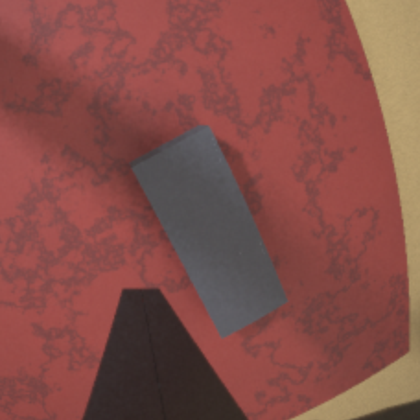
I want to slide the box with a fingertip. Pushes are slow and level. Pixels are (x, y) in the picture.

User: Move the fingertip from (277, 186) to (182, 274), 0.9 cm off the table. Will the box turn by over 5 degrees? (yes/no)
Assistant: yes
